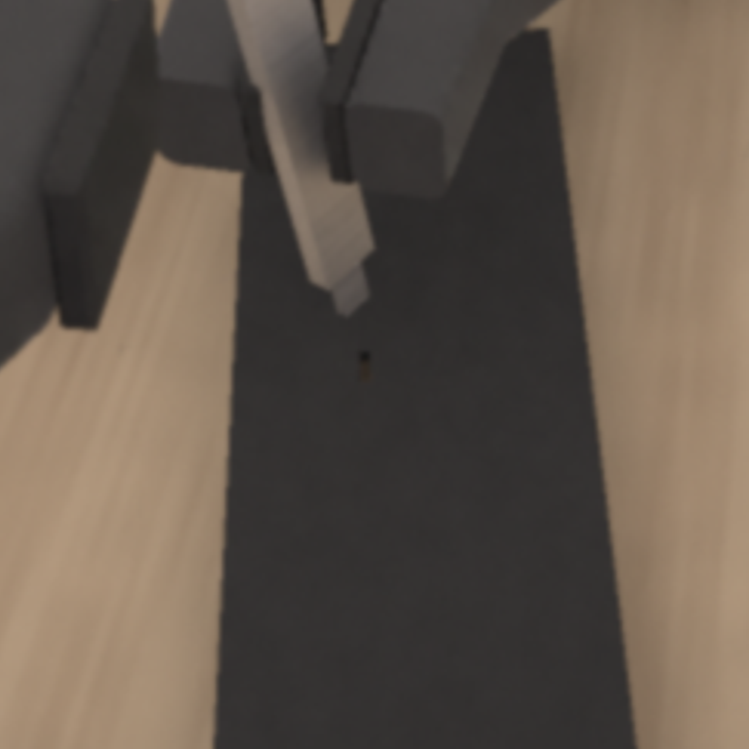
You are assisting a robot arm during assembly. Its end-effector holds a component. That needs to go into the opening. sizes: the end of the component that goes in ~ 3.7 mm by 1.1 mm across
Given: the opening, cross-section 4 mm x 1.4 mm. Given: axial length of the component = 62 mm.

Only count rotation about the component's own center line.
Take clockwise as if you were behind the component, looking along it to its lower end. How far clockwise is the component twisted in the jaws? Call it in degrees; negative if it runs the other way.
28
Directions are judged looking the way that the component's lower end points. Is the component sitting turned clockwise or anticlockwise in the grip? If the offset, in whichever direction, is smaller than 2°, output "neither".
Clockwise
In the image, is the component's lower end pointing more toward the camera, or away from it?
Away
